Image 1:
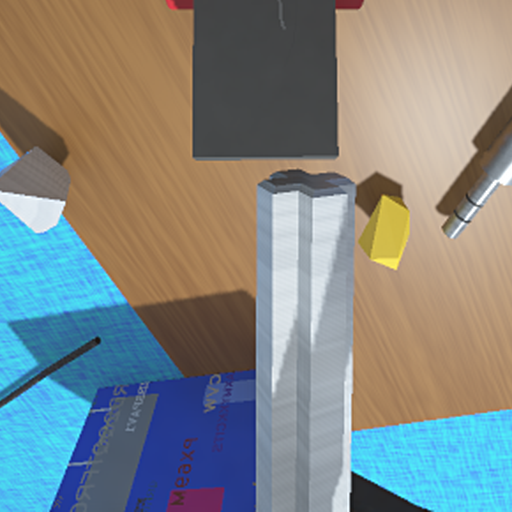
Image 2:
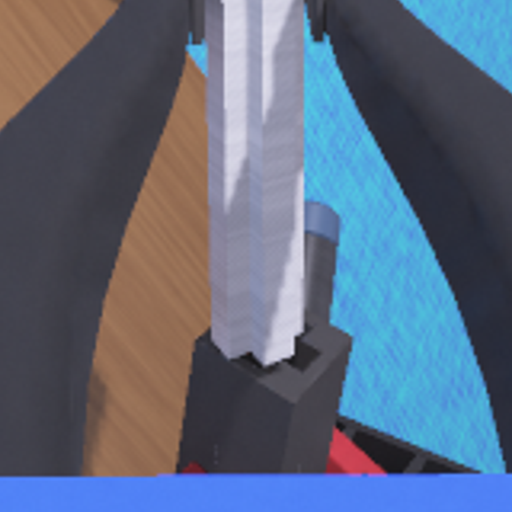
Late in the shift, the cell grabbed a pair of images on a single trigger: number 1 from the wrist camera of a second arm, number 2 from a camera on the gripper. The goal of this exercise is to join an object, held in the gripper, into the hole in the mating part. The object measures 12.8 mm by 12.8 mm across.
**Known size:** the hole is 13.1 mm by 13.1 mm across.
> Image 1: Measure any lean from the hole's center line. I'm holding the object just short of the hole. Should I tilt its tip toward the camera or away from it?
Away from the camera.
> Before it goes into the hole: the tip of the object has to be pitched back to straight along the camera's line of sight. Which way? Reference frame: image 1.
Away from the lens
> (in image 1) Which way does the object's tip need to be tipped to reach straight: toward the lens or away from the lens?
Away from the lens, by 10°.
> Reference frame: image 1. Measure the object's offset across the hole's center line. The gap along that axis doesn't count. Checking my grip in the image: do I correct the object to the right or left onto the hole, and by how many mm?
Left, 5.4 mm
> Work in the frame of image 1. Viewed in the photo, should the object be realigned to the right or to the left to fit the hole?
Left
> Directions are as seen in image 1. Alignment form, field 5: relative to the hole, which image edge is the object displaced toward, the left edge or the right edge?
Right edge
